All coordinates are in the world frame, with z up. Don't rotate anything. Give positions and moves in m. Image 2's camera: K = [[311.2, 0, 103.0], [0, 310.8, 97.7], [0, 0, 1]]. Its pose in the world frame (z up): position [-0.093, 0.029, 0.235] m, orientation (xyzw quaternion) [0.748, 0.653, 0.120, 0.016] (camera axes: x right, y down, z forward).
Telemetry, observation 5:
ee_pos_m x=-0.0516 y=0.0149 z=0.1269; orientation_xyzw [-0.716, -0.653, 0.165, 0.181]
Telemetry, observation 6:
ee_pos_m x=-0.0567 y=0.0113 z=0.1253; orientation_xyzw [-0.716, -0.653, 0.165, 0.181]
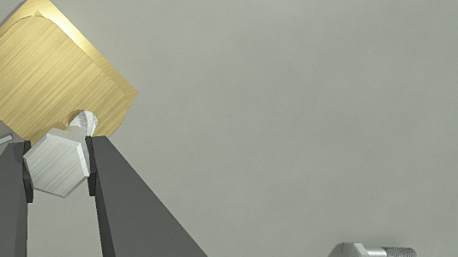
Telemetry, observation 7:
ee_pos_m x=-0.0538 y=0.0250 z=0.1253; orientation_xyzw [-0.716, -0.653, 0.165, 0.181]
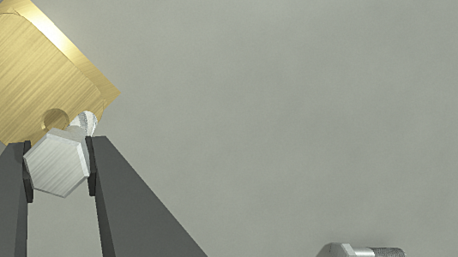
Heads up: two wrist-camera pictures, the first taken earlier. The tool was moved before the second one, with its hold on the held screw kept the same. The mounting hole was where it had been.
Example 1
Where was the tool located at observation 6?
x=-0.0567 y=0.0113 z=0.1253
